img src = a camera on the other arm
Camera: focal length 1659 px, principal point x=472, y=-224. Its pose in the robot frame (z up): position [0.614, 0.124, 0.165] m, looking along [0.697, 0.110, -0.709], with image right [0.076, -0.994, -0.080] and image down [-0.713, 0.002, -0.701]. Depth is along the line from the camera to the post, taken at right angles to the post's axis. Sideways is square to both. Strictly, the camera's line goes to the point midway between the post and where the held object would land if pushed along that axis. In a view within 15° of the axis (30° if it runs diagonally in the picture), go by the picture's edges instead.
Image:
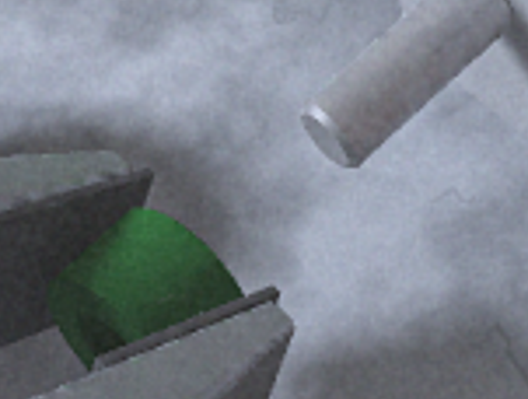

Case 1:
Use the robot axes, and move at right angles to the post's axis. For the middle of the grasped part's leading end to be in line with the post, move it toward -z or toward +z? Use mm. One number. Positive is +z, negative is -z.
5

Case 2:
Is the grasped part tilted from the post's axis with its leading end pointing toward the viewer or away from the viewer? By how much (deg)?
11.6 deg away

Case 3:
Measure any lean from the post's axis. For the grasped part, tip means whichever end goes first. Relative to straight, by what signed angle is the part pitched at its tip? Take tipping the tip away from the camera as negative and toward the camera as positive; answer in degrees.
-11.6°

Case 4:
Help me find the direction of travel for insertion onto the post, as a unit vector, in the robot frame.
[0.77, -0.64, 0.00]

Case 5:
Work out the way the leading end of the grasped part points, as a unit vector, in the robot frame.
[0.84, -0.52, -0.15]

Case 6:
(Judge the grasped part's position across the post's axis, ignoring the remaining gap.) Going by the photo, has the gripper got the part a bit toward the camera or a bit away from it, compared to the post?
A bit away from the camera, 5 mm.

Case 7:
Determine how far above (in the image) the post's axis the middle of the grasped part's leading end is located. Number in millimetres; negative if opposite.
-1

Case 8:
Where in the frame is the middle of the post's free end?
x=324, y=140

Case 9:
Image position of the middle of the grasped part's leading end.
x=189, y=276

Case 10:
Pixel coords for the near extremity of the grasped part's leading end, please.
x=215, y=252

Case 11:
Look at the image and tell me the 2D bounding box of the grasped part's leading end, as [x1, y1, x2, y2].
[124, 205, 256, 346]

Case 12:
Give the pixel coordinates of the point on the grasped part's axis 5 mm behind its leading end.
x=151, y=313

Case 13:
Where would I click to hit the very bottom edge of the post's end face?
x=346, y=166

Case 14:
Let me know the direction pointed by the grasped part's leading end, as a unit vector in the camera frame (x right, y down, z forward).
[0.59, -0.49, 0.64]

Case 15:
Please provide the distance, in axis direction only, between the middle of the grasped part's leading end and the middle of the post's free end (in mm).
17

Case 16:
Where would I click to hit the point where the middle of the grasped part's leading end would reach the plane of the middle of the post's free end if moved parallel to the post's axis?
x=322, y=157
